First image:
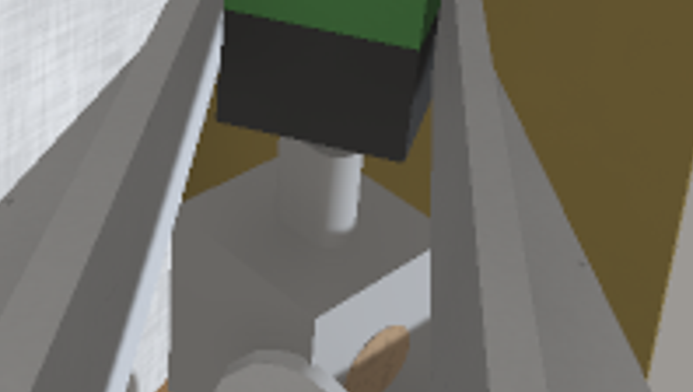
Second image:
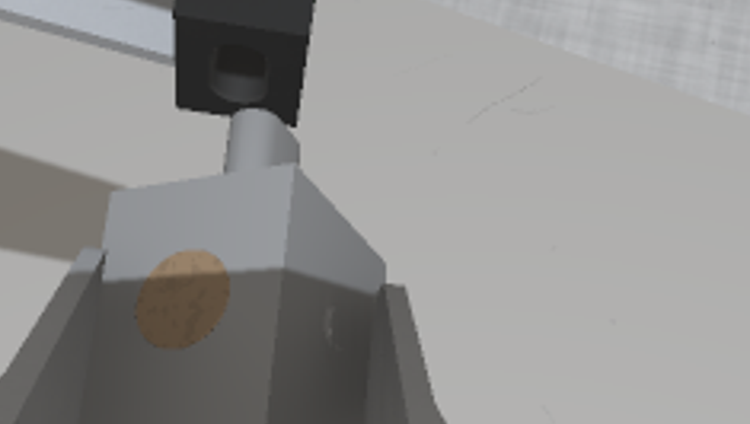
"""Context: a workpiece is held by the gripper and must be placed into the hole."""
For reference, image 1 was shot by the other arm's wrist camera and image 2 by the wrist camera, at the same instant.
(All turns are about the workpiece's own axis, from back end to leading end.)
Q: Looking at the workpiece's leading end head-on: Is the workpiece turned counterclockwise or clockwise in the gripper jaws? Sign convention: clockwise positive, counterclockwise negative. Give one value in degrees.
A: 30

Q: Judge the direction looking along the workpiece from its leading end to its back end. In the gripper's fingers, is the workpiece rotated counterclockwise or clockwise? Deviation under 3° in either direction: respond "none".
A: clockwise
